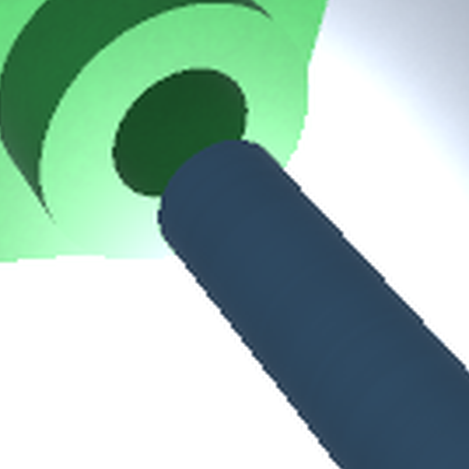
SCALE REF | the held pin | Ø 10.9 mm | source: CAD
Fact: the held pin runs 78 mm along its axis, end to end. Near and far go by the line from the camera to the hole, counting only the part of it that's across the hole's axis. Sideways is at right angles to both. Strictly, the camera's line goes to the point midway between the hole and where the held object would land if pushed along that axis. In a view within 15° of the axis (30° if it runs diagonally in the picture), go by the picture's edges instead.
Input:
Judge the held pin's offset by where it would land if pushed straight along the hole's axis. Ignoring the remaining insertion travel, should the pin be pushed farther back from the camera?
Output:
Yes.
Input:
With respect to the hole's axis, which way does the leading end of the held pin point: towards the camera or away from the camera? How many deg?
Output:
0 degrees
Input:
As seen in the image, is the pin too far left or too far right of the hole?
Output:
Too far left
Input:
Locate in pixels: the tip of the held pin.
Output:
(218, 197)
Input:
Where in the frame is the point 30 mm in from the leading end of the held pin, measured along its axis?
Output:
(395, 407)
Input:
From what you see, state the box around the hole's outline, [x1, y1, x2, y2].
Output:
[113, 68, 247, 197]
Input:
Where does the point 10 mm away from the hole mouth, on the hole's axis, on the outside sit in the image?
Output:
(228, 187)
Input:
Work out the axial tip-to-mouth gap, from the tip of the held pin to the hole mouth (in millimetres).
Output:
12.5 mm
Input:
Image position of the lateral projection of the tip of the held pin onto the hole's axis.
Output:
(240, 201)
